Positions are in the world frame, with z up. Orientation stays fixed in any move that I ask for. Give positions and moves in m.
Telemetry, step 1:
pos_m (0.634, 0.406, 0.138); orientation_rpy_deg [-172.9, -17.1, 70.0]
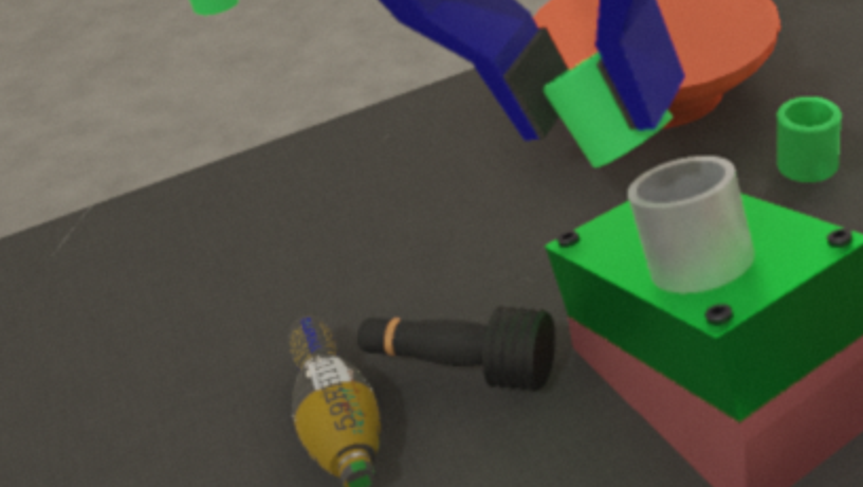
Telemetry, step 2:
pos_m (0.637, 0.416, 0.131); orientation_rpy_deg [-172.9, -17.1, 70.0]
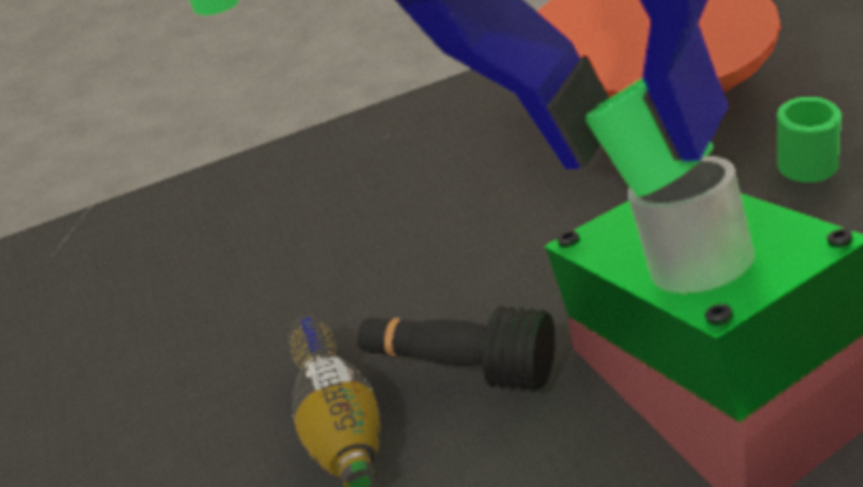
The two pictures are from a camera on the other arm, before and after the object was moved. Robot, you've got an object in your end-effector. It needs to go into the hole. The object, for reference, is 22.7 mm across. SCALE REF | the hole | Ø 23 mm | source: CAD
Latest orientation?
[-172.9, -17.1, 70.0]

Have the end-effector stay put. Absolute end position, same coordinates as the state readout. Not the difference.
(0.637, 0.416, 0.131)
